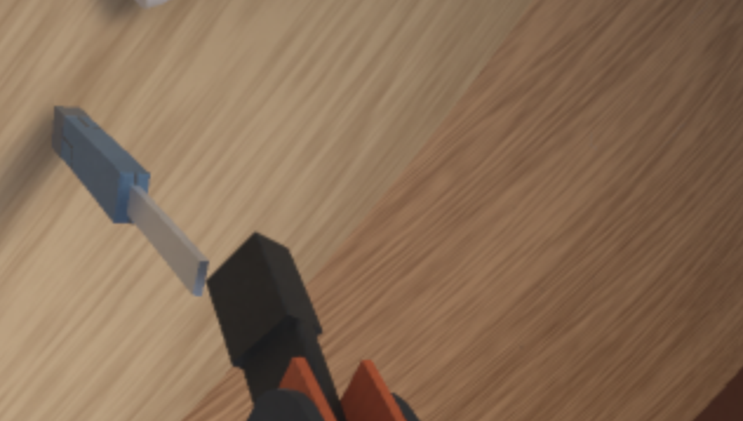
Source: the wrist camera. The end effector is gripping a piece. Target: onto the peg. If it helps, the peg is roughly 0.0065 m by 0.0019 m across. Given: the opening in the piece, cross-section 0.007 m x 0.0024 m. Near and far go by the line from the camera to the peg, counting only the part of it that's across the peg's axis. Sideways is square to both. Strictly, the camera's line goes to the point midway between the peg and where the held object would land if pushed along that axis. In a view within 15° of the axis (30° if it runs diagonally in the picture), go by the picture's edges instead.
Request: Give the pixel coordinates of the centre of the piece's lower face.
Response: [246, 264]
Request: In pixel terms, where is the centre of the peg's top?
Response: [200, 278]
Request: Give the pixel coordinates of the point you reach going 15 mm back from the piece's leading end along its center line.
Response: [272, 334]
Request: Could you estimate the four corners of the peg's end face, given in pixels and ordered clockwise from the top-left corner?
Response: [199, 260], [209, 261], [202, 295], [192, 295]
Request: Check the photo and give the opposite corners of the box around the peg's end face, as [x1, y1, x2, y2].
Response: [192, 260, 209, 295]
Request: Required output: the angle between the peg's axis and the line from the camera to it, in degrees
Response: 35
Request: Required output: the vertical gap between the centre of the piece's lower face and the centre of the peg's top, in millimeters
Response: 2.7
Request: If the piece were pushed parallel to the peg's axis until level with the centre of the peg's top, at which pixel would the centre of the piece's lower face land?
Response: [240, 257]
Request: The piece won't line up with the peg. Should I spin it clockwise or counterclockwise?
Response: Spin it 22° counterclockwise.
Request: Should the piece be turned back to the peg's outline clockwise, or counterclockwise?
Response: counterclockwise
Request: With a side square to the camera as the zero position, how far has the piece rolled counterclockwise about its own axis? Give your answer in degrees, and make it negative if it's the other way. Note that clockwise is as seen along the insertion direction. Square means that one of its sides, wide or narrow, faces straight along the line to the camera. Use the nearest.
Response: 33
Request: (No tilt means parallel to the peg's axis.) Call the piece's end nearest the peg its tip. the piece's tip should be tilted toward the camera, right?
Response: no
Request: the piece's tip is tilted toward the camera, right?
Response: yes
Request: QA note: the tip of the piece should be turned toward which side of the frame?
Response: Left
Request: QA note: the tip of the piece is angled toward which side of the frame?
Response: Right
